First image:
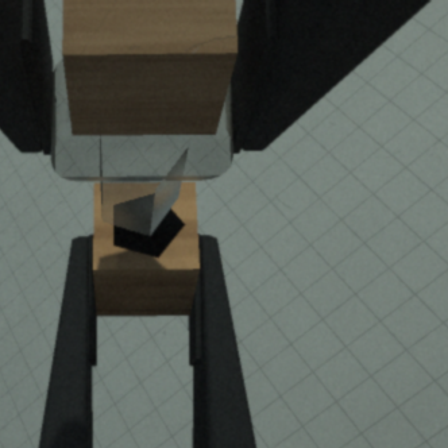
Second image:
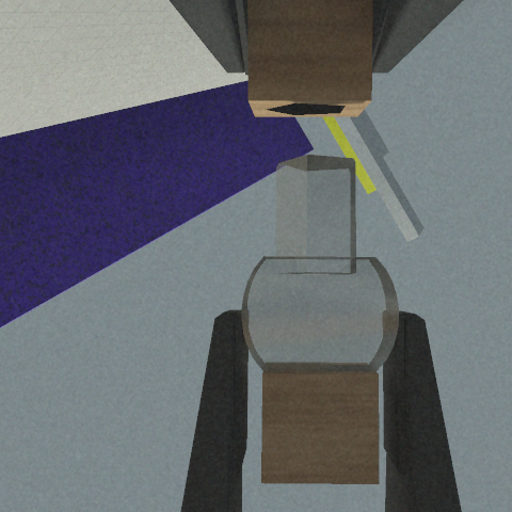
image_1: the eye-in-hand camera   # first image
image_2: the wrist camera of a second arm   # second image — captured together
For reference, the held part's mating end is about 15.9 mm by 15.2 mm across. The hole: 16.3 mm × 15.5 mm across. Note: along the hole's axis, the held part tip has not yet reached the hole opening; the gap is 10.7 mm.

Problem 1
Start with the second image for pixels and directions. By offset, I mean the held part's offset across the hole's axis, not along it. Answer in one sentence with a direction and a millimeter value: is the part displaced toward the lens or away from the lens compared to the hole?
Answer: It is displaced 0.7 mm toward the lens.
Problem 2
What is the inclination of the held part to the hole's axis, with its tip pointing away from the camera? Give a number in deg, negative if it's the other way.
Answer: 9.5
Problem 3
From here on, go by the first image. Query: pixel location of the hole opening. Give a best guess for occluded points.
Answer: (145, 224)
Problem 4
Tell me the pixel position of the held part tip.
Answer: (136, 199)
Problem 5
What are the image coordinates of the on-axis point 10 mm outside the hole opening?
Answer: (146, 198)
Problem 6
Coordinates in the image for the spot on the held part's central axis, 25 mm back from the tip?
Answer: (140, 136)
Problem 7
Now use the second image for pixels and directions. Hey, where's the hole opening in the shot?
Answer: (307, 109)
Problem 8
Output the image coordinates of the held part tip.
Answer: (318, 163)
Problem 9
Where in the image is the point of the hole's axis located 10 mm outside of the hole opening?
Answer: (307, 160)
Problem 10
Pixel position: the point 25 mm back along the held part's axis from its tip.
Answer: (318, 289)
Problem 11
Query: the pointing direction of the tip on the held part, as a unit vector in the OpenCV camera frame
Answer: [0.01, -1.00, 0.10]
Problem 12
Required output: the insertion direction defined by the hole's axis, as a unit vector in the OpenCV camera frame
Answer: [0.00, -1.00, -0.07]
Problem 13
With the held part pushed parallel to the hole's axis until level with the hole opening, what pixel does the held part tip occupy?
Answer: (318, 109)
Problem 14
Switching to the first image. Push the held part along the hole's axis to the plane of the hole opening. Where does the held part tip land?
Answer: (135, 228)
